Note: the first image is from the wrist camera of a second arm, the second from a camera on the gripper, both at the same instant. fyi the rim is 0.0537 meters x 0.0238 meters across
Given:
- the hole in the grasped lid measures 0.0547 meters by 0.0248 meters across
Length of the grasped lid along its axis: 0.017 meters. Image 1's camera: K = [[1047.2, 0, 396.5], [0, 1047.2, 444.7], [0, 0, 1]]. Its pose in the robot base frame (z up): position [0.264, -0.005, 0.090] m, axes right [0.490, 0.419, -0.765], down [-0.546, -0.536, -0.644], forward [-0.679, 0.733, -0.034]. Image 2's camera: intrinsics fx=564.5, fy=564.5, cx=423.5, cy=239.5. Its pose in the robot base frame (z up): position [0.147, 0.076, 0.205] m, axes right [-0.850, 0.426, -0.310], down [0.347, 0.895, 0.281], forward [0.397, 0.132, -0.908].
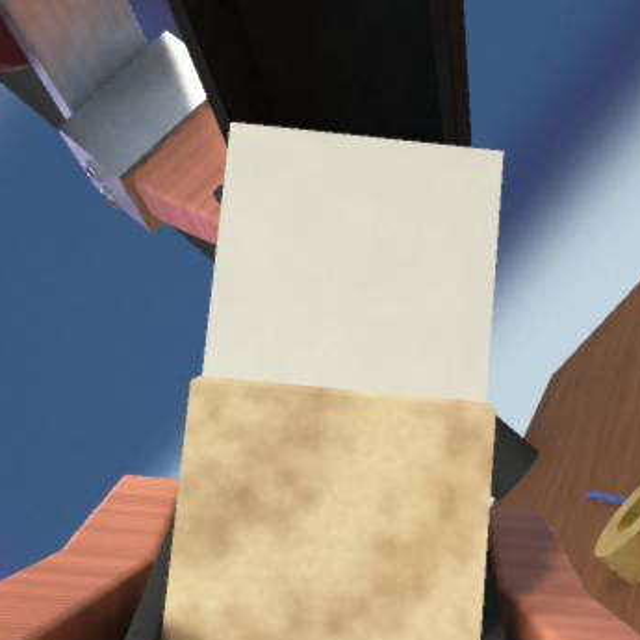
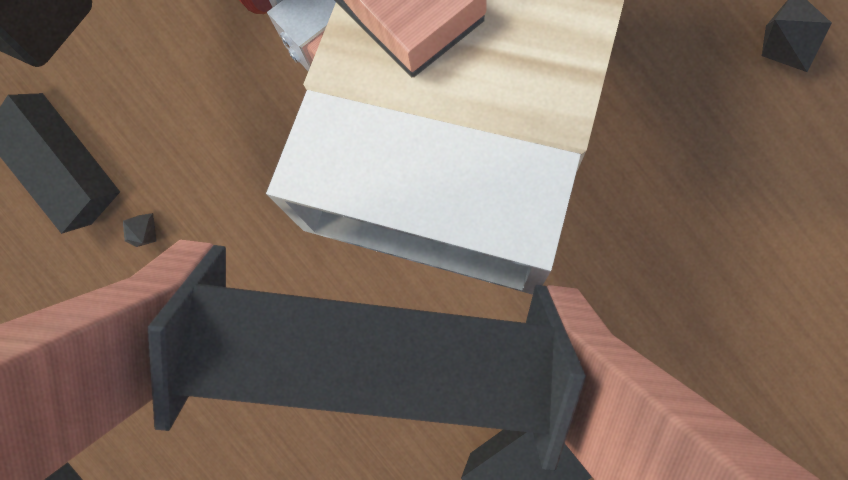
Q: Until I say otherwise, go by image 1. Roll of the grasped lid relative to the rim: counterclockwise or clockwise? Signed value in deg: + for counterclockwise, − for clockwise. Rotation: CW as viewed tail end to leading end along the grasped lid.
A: -11
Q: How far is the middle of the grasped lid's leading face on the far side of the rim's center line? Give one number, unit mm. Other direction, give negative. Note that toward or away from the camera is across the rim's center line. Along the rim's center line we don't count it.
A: -1.1
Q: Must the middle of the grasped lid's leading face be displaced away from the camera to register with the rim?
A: Yes
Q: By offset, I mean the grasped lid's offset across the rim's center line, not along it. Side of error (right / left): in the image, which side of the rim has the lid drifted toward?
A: Left
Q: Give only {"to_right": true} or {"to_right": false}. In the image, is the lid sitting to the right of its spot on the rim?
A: {"to_right": false}
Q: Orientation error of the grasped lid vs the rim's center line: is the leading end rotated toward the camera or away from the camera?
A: Toward
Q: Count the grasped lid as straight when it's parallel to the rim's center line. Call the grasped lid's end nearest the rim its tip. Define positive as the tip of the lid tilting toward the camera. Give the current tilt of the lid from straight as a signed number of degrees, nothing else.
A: 11
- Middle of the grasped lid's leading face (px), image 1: (330, 106)
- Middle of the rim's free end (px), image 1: (358, 241)
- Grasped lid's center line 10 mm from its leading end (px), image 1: (338, 35)
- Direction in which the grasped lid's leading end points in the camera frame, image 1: [-0.07, 0.94, -0.34]
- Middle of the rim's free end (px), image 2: (409, 248)
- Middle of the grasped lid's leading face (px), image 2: (377, 315)
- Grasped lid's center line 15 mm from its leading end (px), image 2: (366, 399)
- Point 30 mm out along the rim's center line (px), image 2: (361, 397)
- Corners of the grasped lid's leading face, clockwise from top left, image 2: (195, 283), (554, 325), (512, 339), (235, 307)
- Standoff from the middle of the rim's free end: 15.1 mm
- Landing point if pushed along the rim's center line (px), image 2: (401, 240)
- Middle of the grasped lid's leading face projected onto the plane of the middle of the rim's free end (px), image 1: (318, 234)
